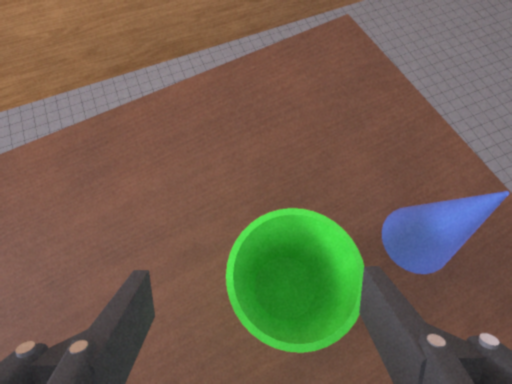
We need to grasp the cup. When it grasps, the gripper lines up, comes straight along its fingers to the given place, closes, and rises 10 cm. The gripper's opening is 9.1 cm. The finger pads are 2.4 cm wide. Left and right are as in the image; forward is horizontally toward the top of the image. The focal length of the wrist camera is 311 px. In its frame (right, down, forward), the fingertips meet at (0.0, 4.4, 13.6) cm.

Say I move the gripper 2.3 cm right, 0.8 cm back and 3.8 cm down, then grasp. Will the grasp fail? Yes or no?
No

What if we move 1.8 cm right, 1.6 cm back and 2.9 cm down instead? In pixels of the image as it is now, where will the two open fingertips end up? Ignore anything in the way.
(201, 331) and (382, 327)

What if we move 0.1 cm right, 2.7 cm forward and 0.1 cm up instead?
(161, 232) and (356, 229)

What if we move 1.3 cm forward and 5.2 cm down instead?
(181, 278) and (331, 276)

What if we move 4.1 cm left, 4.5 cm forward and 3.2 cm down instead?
(108, 217) and (263, 215)
